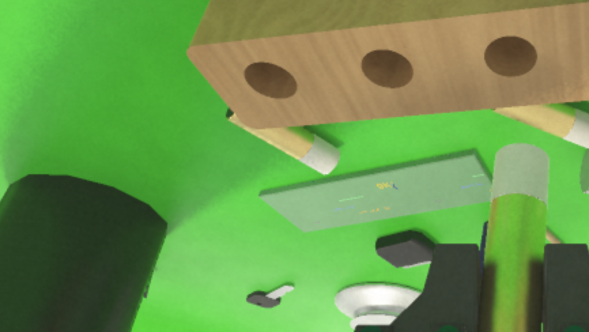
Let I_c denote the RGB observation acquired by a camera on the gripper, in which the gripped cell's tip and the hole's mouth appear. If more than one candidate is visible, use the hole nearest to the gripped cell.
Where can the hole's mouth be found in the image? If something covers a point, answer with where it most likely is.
[510, 57]
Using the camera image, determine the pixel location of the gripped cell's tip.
[522, 158]
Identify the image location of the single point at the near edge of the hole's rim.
[510, 35]
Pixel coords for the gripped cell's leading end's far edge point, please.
[522, 174]
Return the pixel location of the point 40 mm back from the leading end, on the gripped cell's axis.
[511, 302]
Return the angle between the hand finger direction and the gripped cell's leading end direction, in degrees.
5°
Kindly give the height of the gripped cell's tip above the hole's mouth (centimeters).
3.9 cm
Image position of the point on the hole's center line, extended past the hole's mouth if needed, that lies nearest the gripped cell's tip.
[508, 161]
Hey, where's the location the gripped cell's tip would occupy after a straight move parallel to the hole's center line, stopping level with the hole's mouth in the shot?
[522, 54]
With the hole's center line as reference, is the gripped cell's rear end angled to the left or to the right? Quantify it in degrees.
Left, 3°
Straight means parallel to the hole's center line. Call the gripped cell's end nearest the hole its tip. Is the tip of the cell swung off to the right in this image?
Yes.
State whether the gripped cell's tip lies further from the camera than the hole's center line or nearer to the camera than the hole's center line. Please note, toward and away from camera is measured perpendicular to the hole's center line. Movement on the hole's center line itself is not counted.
Nearer
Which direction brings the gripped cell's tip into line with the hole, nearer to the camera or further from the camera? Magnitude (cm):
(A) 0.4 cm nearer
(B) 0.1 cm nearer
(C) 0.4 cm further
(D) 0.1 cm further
D
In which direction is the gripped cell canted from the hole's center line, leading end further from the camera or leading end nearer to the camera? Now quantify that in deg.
Nearer, 2°
